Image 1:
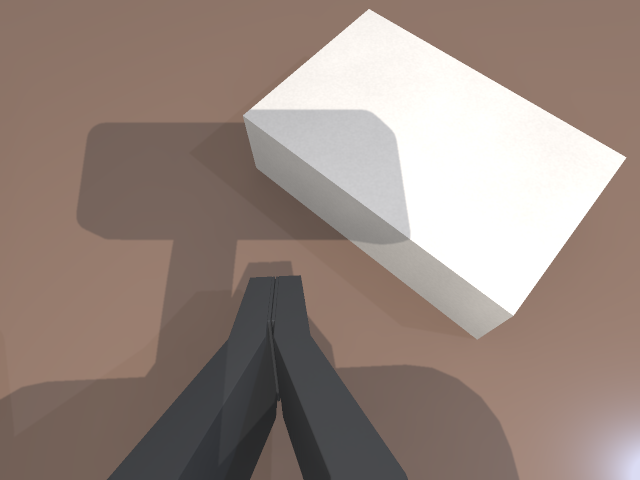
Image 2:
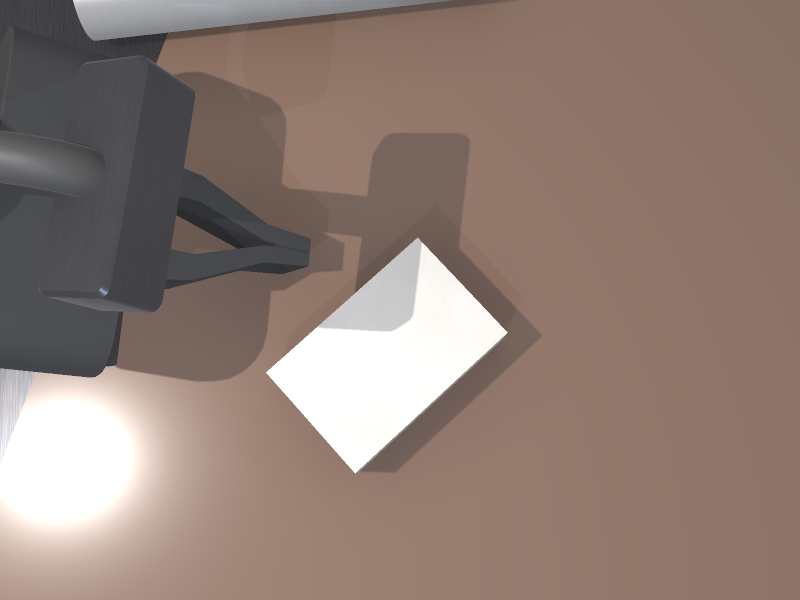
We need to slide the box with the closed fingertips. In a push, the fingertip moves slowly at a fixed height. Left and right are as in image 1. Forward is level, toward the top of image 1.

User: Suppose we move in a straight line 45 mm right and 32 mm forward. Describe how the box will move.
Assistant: It slides, and turns counterclockwise by about 25° (seen from above).

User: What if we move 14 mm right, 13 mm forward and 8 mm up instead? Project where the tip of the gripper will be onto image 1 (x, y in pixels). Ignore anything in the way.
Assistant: [338, 256]

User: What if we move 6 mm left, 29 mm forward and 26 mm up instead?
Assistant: [245, 155]
